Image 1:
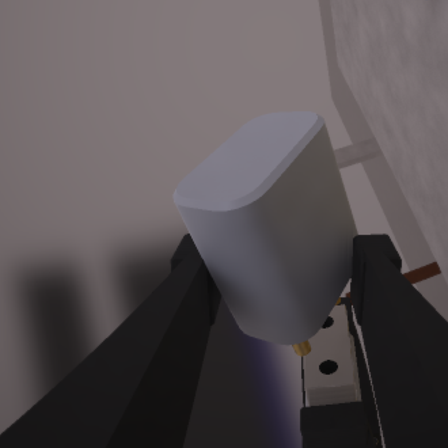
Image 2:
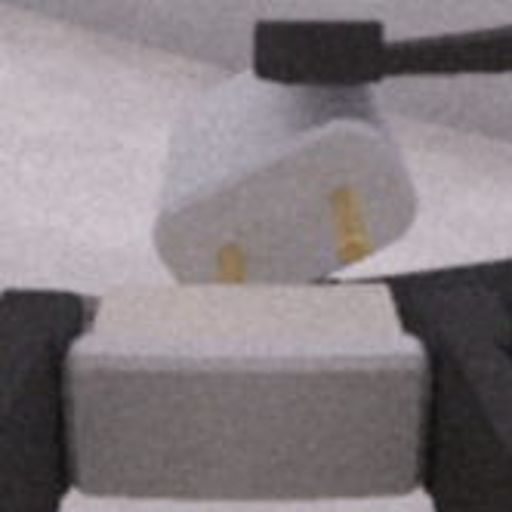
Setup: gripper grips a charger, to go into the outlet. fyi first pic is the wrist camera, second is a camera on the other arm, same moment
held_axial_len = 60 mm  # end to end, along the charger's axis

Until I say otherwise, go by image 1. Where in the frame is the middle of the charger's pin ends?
(319, 325)

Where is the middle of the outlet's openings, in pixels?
(326, 343)

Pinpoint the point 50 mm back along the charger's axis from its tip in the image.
(263, 186)

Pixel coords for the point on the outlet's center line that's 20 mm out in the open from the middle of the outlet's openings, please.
(320, 302)

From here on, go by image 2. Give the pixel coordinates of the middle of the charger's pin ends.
(290, 282)

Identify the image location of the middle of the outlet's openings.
(246, 338)

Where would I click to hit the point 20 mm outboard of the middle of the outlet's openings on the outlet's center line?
(246, 278)

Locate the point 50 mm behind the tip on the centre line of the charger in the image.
(278, 139)

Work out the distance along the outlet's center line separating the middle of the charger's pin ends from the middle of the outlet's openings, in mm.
16 mm

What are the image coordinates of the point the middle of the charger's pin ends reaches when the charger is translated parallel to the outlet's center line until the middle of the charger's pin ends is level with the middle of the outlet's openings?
(295, 332)

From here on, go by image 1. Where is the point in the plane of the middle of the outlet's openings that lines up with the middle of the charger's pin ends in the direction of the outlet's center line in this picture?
(324, 358)

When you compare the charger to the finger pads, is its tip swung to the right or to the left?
Right

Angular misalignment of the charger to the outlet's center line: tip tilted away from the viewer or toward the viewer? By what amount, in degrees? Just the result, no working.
Toward, 1°

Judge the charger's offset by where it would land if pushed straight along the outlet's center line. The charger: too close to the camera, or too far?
Too close

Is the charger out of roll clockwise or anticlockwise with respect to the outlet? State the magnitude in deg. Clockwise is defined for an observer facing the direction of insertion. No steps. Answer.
Clockwise, 30°

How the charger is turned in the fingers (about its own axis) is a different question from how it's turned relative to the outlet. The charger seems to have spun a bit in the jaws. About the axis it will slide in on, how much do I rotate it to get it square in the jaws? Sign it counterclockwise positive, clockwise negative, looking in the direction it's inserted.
30°

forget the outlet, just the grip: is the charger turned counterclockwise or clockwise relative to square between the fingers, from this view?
clockwise

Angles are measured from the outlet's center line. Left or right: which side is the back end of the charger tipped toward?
Left

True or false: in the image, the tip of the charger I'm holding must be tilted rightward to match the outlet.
False
